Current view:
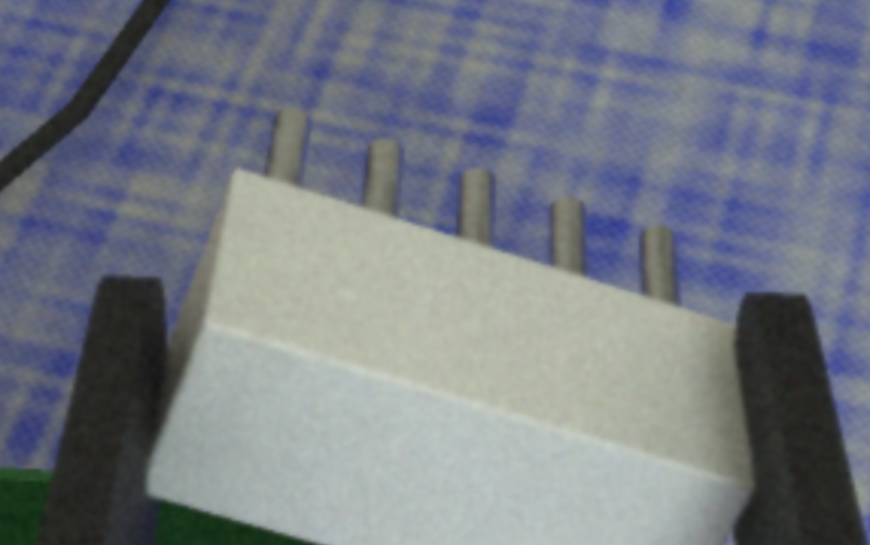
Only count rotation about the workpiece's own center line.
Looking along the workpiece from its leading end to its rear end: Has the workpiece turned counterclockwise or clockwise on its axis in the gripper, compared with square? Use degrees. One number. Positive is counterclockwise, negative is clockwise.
18
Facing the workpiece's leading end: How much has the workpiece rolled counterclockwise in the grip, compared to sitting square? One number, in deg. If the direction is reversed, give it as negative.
18
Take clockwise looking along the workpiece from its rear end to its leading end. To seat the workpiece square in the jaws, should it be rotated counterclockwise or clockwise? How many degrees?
Counterclockwise, 18°
